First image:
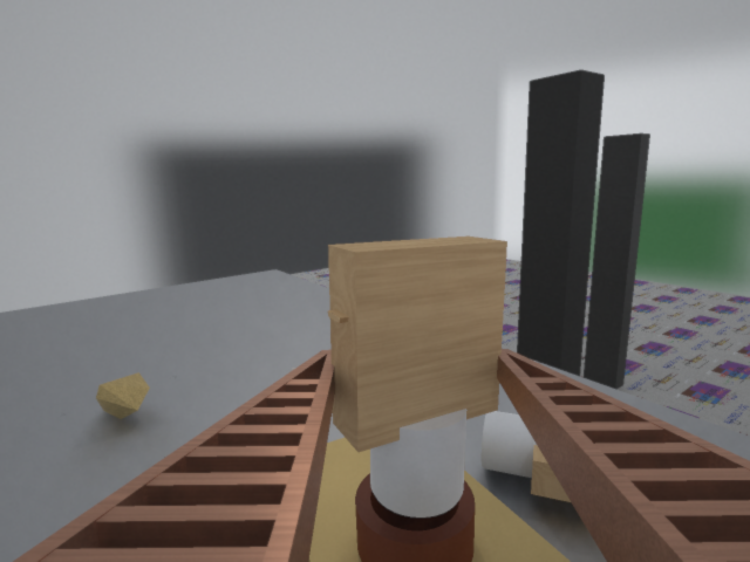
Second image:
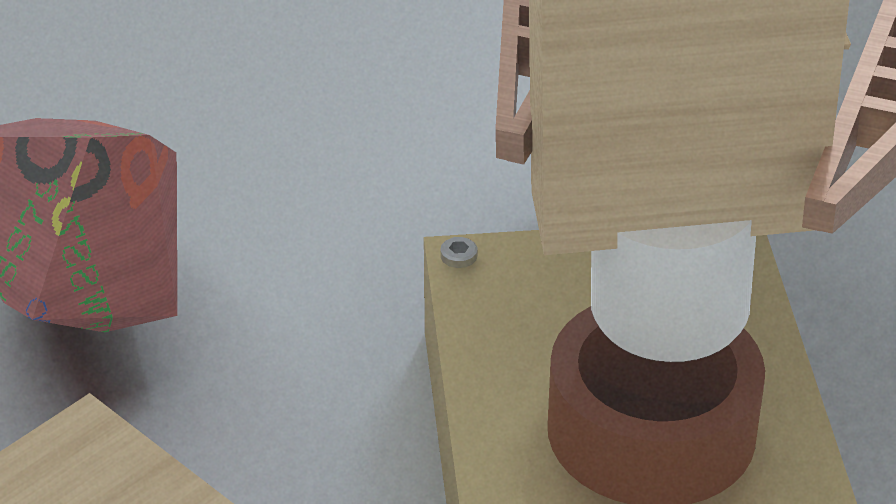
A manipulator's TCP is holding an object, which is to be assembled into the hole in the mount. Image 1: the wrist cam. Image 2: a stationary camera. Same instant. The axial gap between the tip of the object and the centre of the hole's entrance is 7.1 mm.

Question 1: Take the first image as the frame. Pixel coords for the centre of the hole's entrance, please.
(414, 496)

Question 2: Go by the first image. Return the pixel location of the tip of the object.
(416, 486)

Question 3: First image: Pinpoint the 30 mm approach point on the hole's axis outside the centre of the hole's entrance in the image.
(413, 394)

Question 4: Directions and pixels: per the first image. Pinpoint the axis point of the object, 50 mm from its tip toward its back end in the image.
(419, 294)

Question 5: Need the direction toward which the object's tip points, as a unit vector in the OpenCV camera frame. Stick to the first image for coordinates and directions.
[0.00, 0.98, 0.20]

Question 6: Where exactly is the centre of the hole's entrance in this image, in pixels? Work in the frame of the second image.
(657, 364)

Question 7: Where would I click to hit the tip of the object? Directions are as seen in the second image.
(669, 308)

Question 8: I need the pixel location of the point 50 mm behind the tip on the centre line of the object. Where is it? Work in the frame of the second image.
(683, 32)

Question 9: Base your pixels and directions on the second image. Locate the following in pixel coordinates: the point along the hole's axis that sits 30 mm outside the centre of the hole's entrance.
(672, 208)

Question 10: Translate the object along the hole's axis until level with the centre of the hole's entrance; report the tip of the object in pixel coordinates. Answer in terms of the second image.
(666, 343)

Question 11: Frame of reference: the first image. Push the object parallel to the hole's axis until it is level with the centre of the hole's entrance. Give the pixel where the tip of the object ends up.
(416, 509)

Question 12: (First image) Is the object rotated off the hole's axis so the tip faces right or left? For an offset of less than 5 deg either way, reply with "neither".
neither

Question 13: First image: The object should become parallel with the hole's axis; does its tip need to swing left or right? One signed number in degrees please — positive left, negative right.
-1

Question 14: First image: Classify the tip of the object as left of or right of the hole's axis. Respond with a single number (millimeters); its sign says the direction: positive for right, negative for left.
0.6

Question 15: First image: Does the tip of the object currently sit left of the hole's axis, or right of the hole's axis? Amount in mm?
Right, 0.6 mm

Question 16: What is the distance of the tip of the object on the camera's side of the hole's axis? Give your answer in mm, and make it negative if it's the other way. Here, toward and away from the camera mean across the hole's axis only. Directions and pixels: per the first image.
4.8

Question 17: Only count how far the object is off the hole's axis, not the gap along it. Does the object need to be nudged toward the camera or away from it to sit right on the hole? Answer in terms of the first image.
Away from it

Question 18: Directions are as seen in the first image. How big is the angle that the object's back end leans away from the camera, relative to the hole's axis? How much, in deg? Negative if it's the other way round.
2

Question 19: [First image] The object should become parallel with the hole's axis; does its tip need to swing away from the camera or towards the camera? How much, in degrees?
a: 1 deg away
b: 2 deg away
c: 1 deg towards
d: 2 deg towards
b

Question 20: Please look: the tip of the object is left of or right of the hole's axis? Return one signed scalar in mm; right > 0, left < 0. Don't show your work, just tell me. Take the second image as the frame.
1.0

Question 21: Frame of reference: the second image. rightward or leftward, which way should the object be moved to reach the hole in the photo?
leftward
